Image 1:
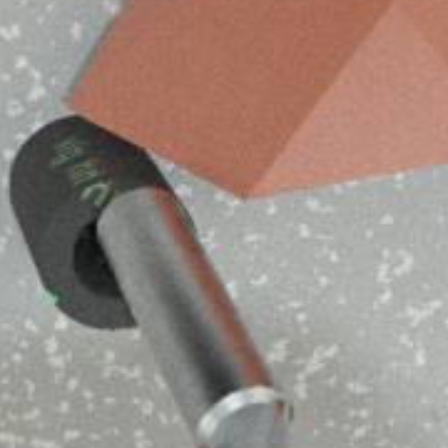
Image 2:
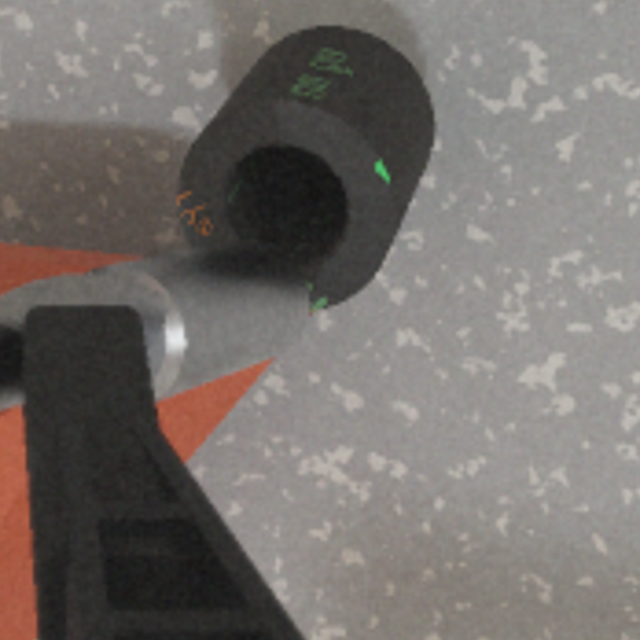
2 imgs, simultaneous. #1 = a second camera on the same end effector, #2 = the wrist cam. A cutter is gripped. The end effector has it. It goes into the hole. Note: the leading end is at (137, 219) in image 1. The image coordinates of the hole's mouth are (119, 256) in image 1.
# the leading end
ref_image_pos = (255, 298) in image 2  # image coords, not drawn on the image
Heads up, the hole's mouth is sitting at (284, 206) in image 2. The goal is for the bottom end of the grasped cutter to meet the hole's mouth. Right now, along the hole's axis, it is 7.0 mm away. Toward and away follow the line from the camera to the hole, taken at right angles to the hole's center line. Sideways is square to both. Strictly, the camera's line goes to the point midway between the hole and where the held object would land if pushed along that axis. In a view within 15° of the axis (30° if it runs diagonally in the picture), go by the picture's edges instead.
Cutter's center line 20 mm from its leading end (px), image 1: (181, 304)
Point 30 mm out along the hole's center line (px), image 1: (163, 338)
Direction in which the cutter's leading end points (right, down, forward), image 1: [-0.40, -0.57, 0.72]
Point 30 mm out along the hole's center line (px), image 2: (225, 304)
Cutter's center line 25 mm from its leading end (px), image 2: (184, 318)
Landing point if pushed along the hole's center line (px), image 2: (268, 276)
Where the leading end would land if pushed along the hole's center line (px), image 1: (127, 203)

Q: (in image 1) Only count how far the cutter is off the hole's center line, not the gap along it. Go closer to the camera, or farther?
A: Farther.

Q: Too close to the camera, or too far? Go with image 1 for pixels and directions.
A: Too close.

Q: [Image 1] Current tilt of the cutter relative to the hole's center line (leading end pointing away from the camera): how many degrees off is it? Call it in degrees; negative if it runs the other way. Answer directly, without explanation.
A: -16

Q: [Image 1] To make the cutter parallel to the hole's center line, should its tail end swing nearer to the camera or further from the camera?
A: Nearer

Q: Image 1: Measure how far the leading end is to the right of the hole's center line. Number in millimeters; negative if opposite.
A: 4.8

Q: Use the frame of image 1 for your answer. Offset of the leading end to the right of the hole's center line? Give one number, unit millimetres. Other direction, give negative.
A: 4.8

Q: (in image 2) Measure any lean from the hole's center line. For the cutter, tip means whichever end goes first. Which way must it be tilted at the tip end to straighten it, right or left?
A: left

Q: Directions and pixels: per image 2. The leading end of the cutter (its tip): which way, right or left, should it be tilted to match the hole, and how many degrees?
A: Left, 11°
